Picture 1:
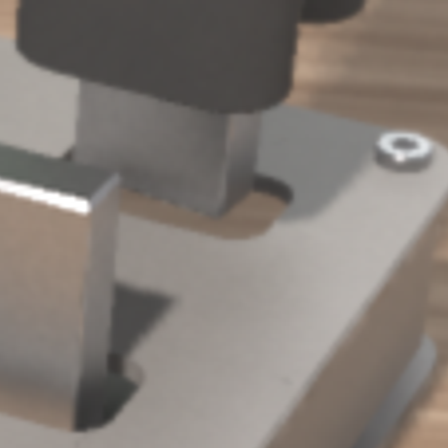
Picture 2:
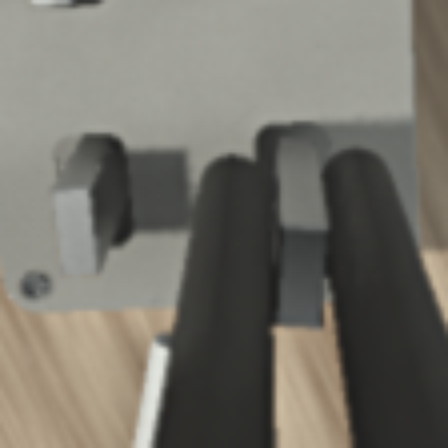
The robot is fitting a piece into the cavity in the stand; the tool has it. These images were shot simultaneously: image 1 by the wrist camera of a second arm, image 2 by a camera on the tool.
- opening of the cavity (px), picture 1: (167, 187)
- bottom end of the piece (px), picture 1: (162, 183)
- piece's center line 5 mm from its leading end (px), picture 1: (167, 132)
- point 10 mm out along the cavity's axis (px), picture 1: (176, 83)
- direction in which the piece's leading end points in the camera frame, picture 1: [-0.04, 0.83, 0.56]
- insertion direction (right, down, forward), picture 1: [-0.03, 0.83, 0.55]
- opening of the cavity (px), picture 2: (293, 182)
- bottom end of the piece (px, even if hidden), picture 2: (293, 179)
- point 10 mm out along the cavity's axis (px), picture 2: (296, 203)
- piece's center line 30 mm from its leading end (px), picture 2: (300, 255)
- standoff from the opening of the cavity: 0.2 mm
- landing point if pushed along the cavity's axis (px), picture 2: (293, 179)
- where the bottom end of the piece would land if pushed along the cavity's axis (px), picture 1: (162, 186)

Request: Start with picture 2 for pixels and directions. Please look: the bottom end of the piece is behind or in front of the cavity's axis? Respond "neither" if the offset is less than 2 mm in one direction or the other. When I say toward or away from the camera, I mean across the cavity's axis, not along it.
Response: neither

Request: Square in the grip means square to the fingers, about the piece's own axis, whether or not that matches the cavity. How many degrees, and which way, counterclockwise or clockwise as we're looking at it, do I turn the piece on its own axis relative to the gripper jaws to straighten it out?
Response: 7 degrees counterclockwise

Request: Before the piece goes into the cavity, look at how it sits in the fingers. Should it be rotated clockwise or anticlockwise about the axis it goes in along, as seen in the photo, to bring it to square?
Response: It should be rotated anticlockwise.

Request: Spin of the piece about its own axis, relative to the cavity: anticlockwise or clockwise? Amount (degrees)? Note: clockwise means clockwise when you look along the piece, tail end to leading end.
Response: clockwise, 7°

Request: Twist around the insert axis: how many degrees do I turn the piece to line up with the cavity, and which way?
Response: 7°, counterclockwise

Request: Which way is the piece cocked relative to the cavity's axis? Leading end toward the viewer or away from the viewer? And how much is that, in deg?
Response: toward, 1°

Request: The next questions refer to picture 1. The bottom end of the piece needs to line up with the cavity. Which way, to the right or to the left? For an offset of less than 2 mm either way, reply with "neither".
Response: neither
